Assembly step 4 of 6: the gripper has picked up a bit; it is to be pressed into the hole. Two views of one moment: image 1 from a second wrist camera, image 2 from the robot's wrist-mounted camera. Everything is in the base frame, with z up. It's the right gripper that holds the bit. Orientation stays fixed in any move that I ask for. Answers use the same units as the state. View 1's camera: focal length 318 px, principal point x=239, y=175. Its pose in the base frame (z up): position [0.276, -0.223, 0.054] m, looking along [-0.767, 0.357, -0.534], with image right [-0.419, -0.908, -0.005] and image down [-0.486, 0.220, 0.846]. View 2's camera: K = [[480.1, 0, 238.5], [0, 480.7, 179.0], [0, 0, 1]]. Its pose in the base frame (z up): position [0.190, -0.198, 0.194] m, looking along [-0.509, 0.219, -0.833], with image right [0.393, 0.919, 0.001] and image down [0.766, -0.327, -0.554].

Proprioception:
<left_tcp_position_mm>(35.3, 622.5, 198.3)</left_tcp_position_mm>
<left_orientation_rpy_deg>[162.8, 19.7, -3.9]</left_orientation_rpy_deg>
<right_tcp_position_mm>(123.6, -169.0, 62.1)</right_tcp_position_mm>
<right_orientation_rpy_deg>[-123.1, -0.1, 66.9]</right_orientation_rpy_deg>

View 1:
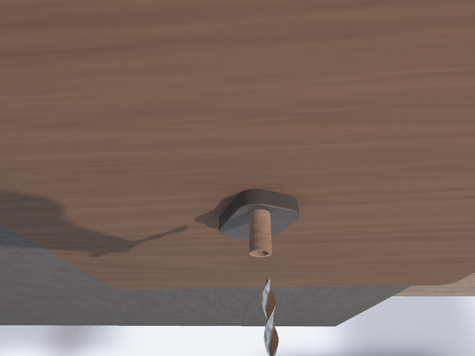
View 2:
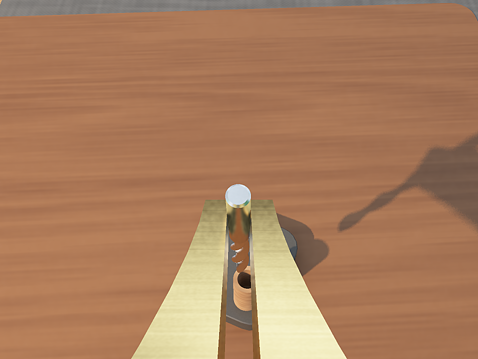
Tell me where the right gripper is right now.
(123.6, -169.0, 62.1)
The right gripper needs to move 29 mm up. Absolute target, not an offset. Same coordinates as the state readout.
(123.6, -169.0, 91.1)
